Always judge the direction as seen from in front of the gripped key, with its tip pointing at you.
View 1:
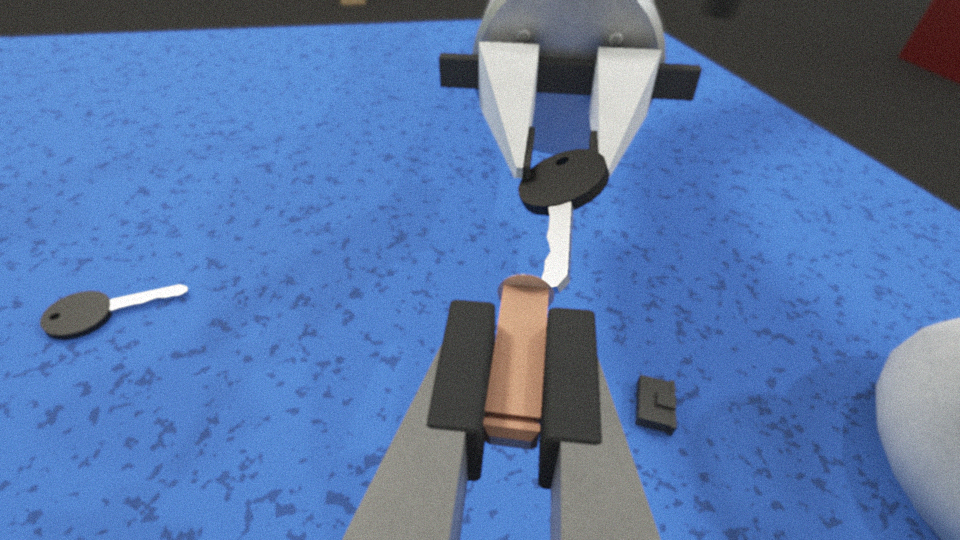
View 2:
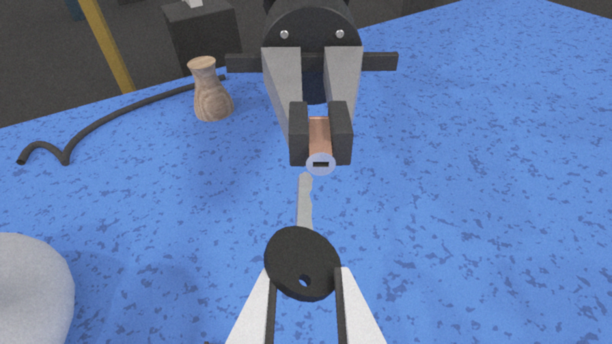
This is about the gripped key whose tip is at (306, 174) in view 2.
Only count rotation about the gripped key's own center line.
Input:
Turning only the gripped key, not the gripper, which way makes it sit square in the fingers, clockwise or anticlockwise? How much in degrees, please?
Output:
23° clockwise
